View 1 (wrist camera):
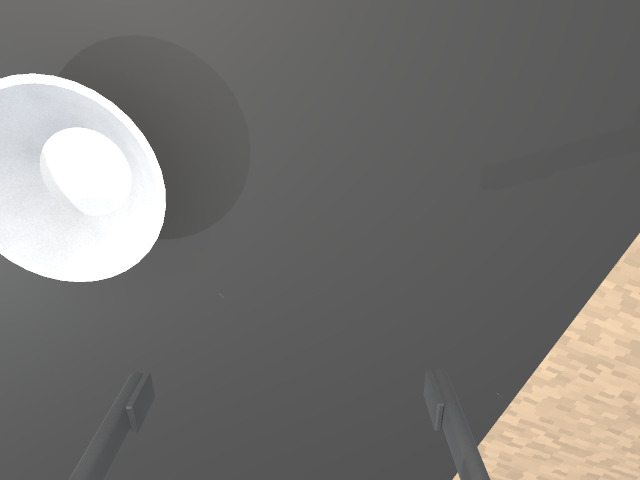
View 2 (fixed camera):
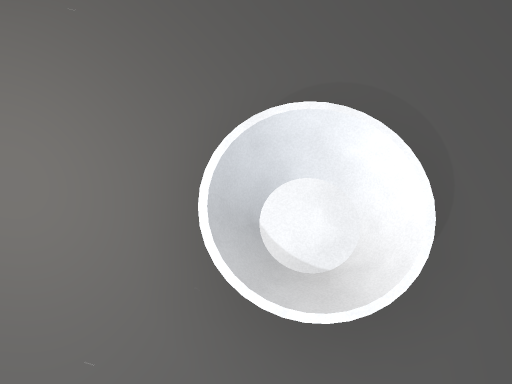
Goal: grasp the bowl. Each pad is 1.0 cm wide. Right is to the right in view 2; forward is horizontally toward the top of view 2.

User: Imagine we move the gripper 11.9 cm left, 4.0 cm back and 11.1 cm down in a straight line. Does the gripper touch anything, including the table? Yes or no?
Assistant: Yes
